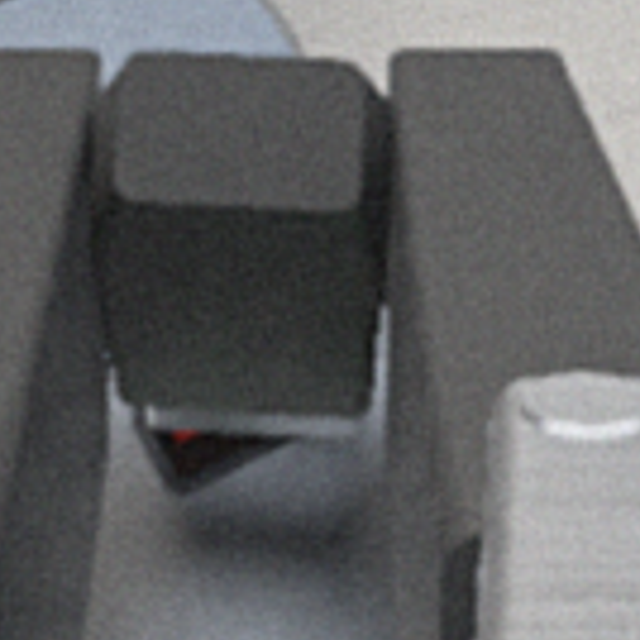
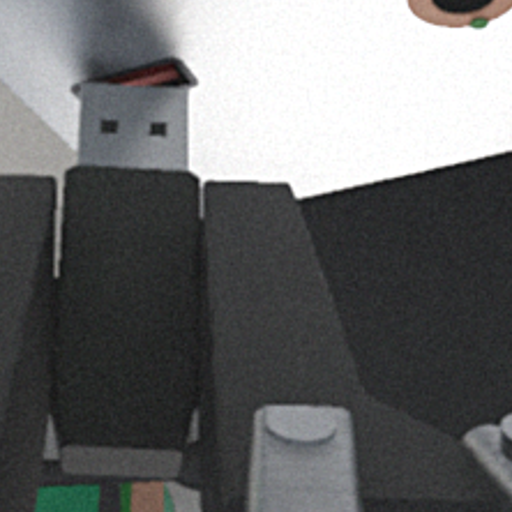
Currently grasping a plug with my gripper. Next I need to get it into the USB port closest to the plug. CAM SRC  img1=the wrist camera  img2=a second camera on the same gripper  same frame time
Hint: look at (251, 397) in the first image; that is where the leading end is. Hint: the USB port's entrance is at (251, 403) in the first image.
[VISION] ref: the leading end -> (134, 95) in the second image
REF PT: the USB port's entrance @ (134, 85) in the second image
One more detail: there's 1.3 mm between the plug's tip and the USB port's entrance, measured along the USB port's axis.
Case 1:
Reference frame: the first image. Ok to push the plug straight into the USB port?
No. Roll the plug 31 deg counterclockwise, as seen from its tail end. Then slide it straight in.

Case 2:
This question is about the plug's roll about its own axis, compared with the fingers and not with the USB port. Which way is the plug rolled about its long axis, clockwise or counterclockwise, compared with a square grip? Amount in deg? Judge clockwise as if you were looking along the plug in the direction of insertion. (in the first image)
clockwise, 3 deg
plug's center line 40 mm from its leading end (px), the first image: (241, 148)
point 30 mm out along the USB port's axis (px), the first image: (244, 230)
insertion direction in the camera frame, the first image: [0.00, 0.36, 0.93]
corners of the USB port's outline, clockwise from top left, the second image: (76, 88), (174, 60), (193, 83), (96, 109)
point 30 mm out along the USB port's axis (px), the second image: (125, 331)
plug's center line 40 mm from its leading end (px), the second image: (121, 438)
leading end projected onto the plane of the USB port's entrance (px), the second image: (134, 85)
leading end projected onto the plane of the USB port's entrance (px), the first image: (251, 403)
